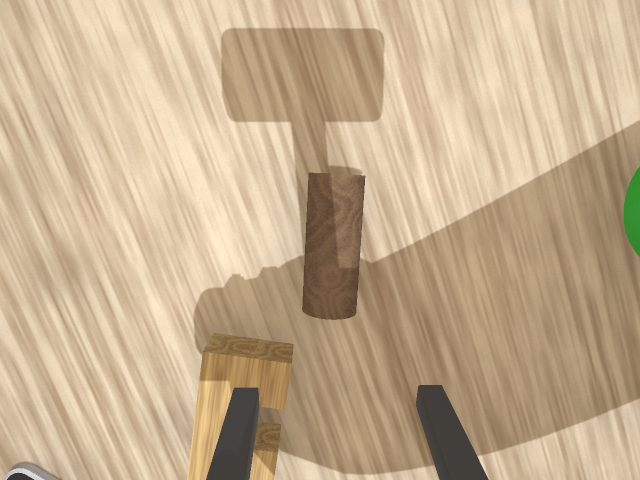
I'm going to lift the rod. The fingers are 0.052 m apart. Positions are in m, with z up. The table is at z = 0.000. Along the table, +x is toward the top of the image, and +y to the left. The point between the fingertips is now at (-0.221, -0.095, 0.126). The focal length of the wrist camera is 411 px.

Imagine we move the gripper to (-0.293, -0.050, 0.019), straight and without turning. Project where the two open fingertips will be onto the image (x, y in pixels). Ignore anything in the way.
(208, 418) and (294, 416)

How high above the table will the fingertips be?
0.019 m

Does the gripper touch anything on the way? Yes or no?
Yes

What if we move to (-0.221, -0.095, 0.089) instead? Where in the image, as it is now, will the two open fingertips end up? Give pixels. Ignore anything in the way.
(269, 351) and (393, 350)

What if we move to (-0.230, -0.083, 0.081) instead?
(244, 364) and (362, 362)

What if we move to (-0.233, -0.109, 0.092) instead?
(304, 381) and (428, 379)

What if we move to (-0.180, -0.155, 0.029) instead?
(388, 234) and (481, 234)

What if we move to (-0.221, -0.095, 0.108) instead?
(264, 372) and (404, 370)

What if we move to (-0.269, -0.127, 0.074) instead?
(342, 434) and (451, 432)

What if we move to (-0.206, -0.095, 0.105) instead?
(264, 331) and (403, 329)

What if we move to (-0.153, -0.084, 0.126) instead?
(218, 188) and (389, 189)
